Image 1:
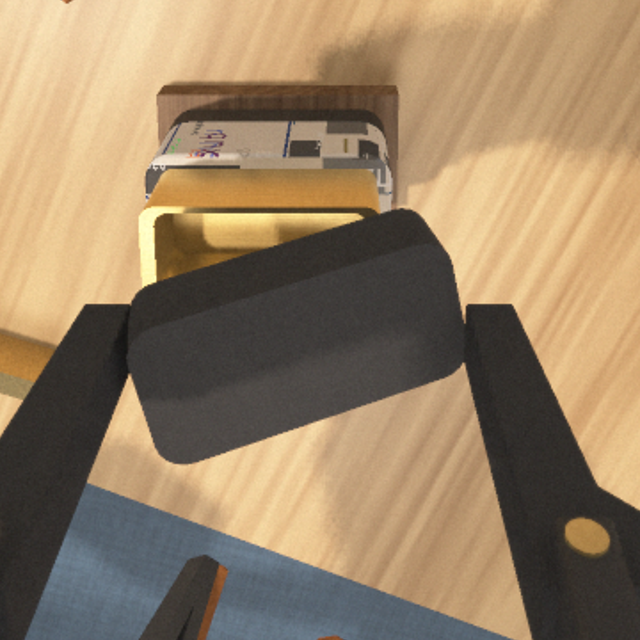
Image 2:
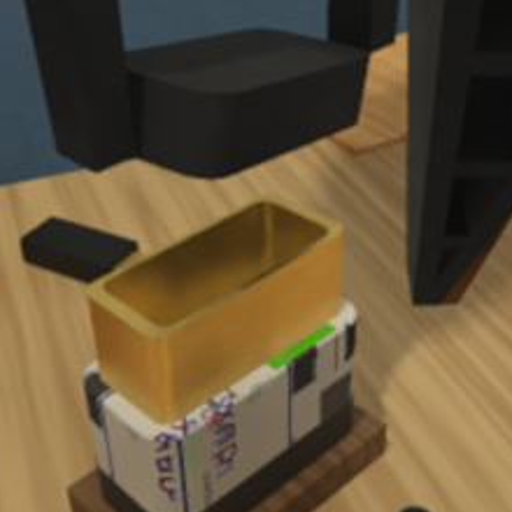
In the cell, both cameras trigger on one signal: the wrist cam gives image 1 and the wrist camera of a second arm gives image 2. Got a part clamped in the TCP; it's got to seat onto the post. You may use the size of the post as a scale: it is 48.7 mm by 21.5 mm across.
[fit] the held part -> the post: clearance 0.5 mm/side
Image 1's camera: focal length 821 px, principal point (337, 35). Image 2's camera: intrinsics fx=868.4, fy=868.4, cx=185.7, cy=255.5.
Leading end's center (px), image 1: (292, 308)
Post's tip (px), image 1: (260, 256)
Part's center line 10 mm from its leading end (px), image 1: (302, 341)
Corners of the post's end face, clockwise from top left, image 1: (137, 207), (381, 207), (380, 304), (143, 304)
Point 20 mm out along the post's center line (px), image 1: (250, 311)
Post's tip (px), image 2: (219, 257)
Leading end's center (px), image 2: (236, 130)
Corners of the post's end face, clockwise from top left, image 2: (79, 289), (269, 190), (350, 227), (154, 342)
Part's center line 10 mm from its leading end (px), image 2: (243, 75)
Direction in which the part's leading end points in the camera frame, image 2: [-0.10, 0.90, 0.43]
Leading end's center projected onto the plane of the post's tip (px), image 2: (241, 237)
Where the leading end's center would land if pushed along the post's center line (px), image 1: (298, 246)
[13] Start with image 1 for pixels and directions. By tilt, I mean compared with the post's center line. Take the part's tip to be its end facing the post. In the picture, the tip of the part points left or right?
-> left
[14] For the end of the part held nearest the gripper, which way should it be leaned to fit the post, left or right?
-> left
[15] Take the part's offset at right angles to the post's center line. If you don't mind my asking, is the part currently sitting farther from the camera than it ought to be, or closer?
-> closer
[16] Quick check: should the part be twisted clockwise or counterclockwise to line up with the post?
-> clockwise
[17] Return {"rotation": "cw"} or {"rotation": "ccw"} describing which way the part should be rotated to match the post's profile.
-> {"rotation": "cw"}
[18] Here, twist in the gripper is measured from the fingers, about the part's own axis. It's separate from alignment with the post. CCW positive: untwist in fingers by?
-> -12°
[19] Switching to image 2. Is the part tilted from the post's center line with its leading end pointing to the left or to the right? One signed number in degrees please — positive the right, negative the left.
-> -9
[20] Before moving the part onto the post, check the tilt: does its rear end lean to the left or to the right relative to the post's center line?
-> Right
